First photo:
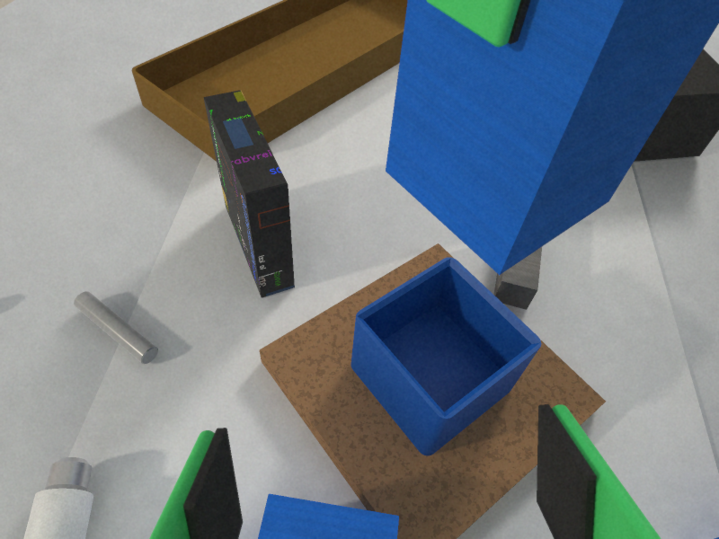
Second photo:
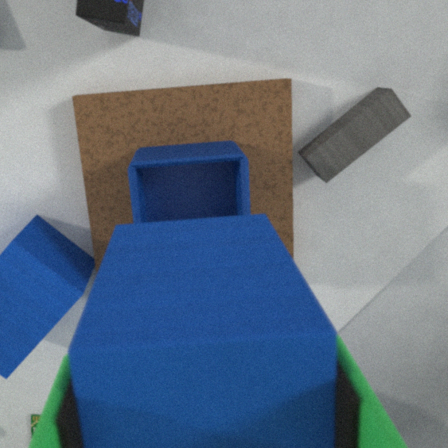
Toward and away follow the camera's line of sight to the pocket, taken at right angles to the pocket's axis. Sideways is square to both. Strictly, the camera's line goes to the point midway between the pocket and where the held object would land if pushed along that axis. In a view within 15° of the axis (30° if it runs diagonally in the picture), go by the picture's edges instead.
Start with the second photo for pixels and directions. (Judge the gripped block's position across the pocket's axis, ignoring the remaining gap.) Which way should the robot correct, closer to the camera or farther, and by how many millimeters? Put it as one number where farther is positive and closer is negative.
+1.0 mm
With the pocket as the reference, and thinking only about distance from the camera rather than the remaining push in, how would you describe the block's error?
Closer to the camera than the target
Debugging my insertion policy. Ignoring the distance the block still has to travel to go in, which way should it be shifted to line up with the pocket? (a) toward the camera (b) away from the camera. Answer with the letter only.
b
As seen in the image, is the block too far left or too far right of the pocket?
Too far left
